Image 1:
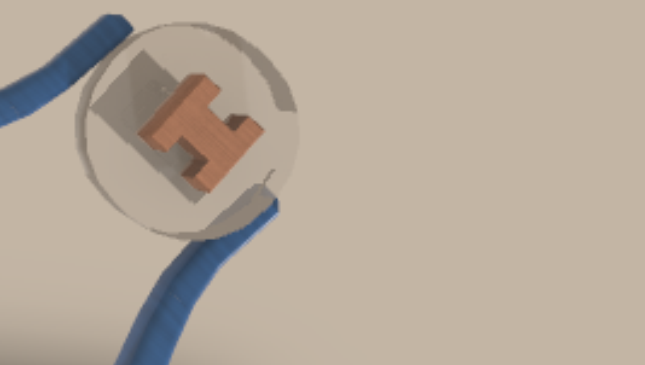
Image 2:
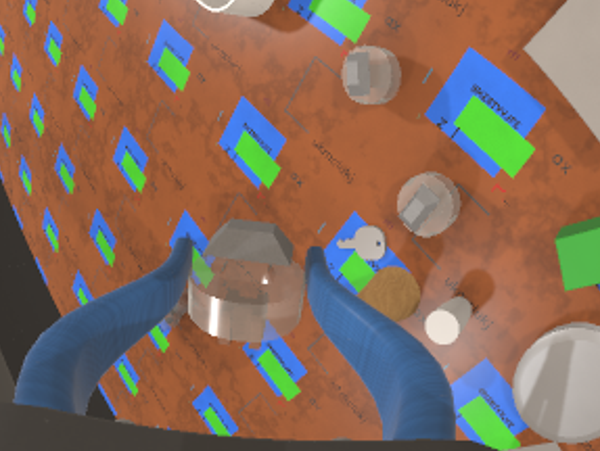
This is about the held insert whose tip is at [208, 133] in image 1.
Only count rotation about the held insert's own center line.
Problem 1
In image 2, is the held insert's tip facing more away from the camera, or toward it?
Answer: away

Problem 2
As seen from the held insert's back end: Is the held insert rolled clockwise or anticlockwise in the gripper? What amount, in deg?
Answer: clockwise, 7°

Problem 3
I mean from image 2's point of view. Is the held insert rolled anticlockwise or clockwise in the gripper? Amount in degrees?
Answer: clockwise, 7°

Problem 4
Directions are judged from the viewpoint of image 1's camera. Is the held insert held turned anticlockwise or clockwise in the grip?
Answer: anticlockwise

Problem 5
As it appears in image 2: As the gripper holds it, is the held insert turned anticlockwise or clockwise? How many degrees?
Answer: clockwise, 7°
